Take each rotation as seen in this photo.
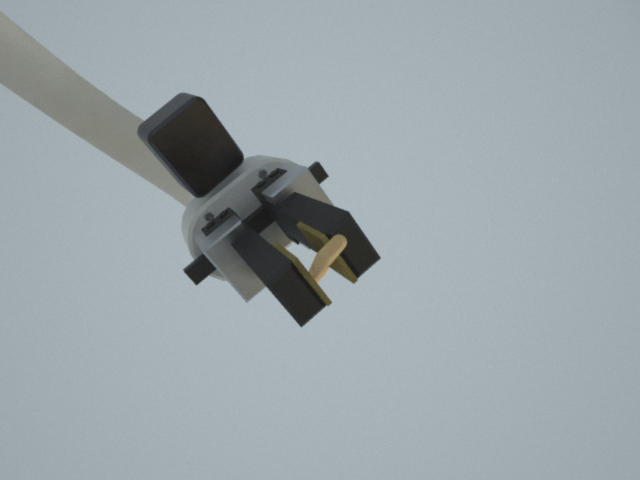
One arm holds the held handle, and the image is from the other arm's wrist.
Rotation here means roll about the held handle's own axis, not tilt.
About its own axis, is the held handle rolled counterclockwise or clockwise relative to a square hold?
counterclockwise
